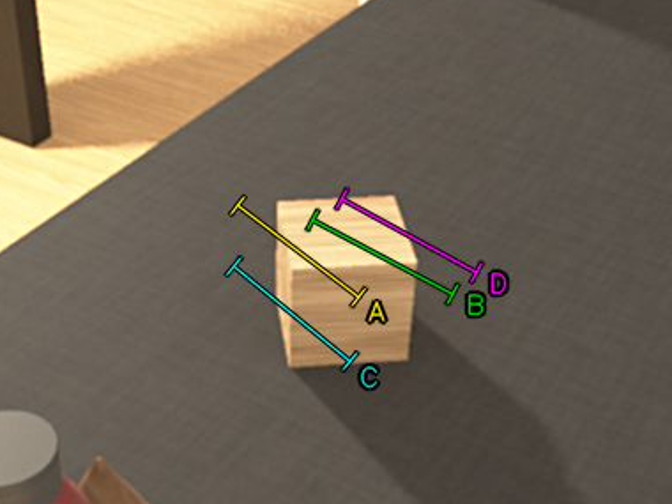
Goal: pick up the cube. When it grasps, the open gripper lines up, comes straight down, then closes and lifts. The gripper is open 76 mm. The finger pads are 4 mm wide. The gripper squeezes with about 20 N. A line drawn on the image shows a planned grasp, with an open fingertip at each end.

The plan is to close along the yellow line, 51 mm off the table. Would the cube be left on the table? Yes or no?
Yes
